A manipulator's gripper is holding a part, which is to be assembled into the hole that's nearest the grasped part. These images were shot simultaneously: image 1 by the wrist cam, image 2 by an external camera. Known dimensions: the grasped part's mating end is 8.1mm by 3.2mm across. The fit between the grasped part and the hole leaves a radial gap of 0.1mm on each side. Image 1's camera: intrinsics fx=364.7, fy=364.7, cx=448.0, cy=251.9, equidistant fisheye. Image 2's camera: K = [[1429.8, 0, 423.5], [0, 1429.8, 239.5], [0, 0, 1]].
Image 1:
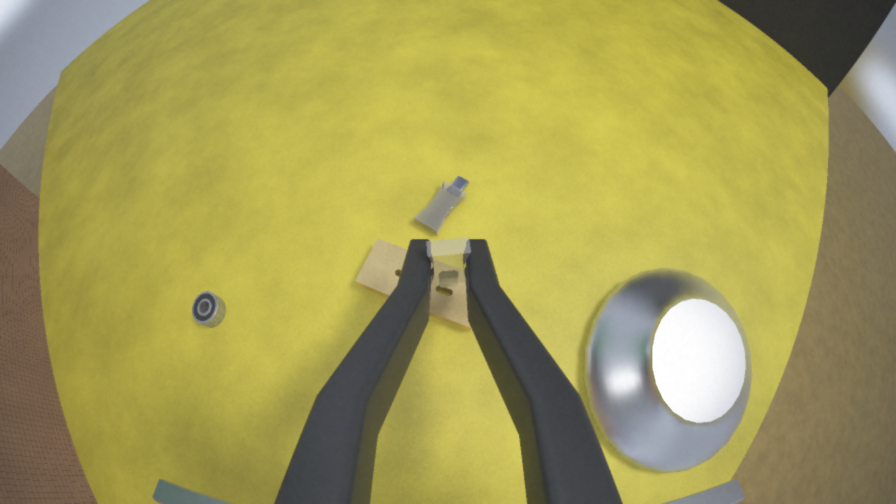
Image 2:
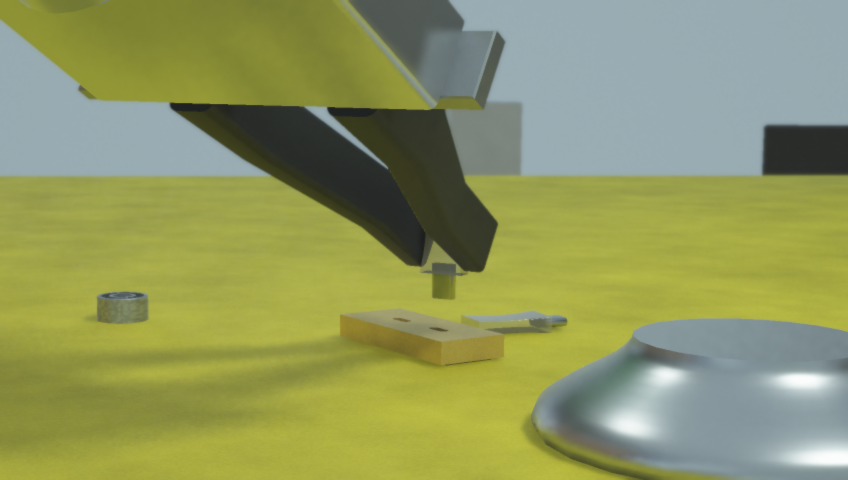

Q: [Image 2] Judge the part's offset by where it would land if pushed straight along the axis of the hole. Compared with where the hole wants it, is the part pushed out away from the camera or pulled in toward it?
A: Pulled in
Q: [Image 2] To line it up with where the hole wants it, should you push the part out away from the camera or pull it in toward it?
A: Push out
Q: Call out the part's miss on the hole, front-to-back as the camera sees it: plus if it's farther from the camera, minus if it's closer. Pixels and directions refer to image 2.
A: -1.4 mm
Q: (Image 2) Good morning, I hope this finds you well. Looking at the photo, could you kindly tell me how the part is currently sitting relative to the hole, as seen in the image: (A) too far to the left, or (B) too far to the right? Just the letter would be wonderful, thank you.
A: B
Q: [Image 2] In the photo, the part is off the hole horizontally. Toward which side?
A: The right side
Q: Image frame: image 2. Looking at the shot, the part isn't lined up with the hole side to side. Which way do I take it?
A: Left
